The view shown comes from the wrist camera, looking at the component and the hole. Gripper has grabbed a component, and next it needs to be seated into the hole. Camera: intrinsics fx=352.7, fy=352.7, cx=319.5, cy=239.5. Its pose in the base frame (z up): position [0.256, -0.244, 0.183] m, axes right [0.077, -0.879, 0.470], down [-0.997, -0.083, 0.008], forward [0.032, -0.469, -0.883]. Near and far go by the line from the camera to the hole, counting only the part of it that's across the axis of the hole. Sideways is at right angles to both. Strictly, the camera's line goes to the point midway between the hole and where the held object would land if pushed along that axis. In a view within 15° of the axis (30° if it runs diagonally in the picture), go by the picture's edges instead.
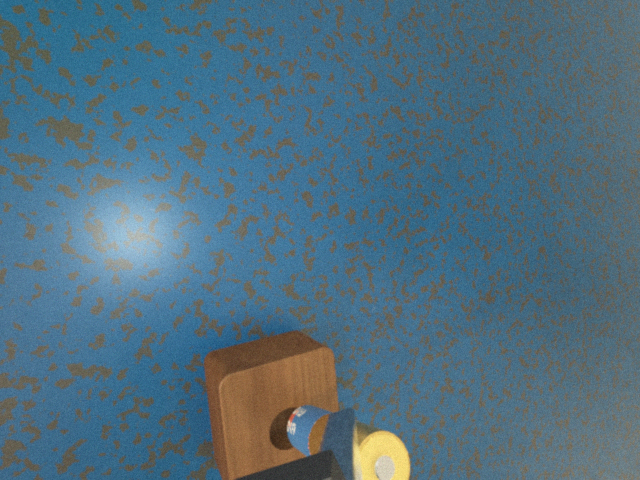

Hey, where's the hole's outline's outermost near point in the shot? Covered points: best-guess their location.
x=277, y=415

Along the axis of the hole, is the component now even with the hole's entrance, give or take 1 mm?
No

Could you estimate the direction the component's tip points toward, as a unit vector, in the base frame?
[-0.29, -0.12, -0.95]

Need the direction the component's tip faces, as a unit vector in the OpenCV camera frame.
[-0.36, 0.30, 0.88]

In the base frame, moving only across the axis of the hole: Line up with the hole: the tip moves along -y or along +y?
+y

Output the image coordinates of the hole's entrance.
x=289, y=428

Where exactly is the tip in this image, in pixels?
x=306, y=427

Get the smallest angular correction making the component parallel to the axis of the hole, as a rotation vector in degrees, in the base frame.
[7, -17, 0]

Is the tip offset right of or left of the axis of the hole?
Right

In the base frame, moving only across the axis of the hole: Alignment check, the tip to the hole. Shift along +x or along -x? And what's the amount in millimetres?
-x, 3 mm

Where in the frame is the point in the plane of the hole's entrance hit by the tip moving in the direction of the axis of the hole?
x=300, y=420

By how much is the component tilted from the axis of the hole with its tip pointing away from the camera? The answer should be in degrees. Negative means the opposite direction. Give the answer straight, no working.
17

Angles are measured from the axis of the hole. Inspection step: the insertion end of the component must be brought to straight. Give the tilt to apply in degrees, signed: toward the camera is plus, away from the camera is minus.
17°

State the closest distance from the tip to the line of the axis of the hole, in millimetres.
6 mm
